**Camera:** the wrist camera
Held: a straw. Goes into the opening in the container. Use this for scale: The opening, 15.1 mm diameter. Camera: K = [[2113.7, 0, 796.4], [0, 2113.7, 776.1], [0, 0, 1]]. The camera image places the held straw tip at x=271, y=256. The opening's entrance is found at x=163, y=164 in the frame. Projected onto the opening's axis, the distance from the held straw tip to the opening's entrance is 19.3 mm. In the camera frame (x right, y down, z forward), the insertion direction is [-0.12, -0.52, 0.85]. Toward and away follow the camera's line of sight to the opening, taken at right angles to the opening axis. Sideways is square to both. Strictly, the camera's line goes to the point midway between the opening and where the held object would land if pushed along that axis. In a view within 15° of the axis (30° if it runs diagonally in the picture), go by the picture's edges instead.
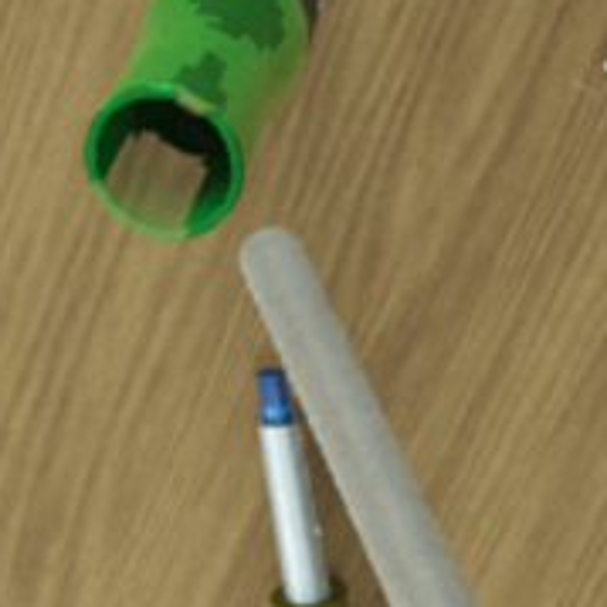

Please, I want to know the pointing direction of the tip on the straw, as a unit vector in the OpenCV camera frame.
[-0.40, -0.67, 0.63]

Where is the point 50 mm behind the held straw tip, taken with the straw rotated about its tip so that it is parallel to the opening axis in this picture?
x=220, y=433

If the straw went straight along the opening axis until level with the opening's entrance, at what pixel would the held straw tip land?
x=286, y=204

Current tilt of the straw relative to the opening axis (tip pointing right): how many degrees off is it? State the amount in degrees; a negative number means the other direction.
-22

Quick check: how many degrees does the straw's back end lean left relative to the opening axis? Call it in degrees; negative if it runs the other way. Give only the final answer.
-22

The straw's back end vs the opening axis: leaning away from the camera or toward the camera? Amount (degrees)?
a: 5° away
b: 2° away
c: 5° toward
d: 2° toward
a
